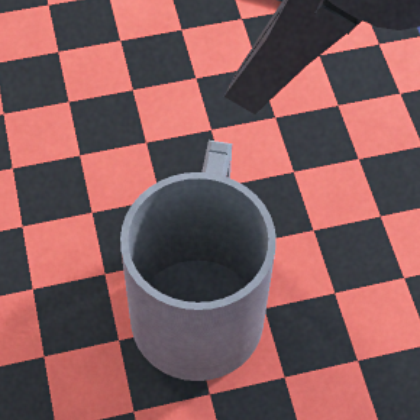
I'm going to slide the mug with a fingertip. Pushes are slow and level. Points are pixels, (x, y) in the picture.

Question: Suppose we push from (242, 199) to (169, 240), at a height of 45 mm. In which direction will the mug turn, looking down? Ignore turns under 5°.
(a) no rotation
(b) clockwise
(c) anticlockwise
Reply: c
